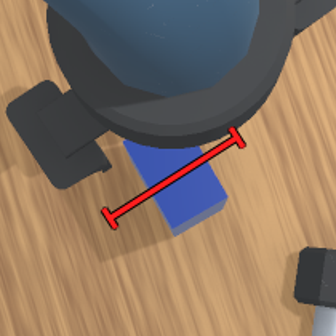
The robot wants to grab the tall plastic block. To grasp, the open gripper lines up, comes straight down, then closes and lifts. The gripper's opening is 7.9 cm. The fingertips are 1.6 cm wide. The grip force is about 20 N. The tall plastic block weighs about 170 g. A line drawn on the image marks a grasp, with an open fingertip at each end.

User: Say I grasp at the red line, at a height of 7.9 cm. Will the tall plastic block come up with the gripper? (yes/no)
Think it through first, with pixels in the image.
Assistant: Open fingertips: [109, 218] and [237, 137]
Way in: clear.
The fingers overlap it by 4.2 cm from their tips.
Width at the pads: 3.2 cm
Once gripped, the pads press on it head-on.
Weight: about 170 g
Center of mass: [176, 177], 0.1 cm horizontally from the middle of where it's gripped
The pads can hold that.
Answer: yes
